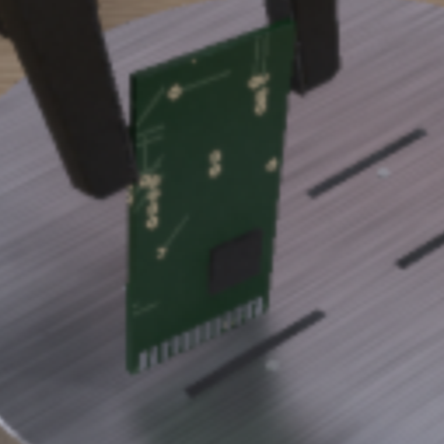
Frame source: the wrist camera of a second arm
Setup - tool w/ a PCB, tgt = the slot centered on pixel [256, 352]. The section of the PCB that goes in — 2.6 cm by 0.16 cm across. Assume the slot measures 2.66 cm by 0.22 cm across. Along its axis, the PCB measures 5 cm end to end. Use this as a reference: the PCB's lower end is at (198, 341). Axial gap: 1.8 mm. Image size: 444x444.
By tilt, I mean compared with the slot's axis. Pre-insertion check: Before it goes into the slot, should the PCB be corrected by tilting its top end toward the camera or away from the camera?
Its top end should be tilted 4° toward the camera.

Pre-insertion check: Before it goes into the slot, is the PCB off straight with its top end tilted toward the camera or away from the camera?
Its top end is tilted 4° away from the camera.

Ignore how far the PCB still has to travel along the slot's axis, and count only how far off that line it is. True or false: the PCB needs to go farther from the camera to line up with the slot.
False

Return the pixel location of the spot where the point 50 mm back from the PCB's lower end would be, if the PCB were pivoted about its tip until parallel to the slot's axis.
(175, 66)

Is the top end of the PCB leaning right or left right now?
Right

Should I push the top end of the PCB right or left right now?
Left

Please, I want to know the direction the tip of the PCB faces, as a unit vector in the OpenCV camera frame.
[-0.13, 0.67, 0.73]

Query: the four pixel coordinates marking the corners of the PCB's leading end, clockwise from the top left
(125, 371), (261, 306), (267, 312), (132, 377)

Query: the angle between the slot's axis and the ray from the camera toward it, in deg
43°

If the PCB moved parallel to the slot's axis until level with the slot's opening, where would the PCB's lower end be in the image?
(199, 349)
